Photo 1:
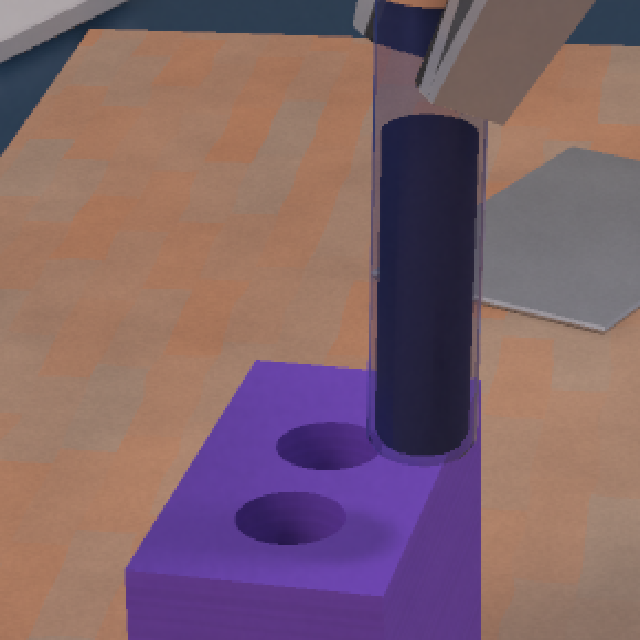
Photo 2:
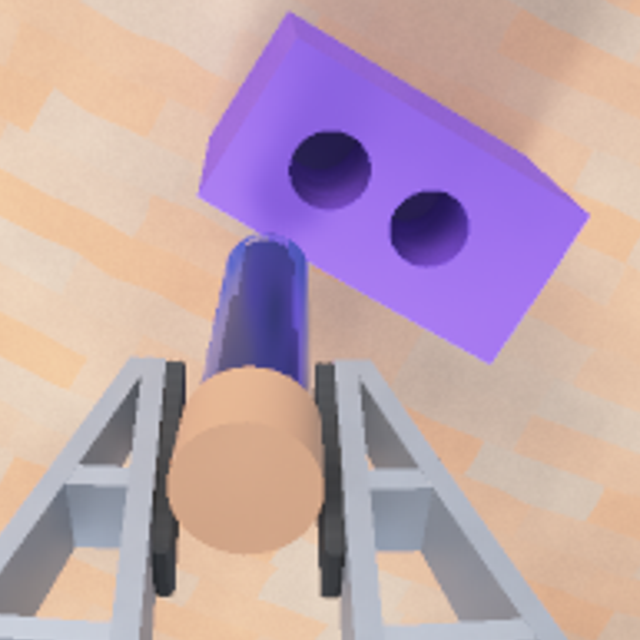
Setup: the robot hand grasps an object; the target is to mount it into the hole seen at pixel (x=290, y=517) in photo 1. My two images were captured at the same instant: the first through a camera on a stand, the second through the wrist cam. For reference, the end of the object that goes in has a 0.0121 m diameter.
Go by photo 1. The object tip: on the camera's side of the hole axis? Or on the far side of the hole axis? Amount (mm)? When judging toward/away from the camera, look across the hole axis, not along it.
camera's side, 5.5 mm
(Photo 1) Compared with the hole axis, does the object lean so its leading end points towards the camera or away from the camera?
away
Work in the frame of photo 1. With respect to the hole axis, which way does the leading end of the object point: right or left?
left
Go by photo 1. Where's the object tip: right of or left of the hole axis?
right
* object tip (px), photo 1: [421, 442]
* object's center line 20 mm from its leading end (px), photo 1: [426, 277]
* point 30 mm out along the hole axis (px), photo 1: [284, 274]
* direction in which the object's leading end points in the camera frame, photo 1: [-0.02, 0.92, 0.38]
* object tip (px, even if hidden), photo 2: [267, 270]
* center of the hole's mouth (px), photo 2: [330, 170]
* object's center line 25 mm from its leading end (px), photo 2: [261, 332]
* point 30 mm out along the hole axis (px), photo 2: [344, 220]
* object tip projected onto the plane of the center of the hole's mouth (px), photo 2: [266, 247]
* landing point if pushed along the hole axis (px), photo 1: [422, 538]
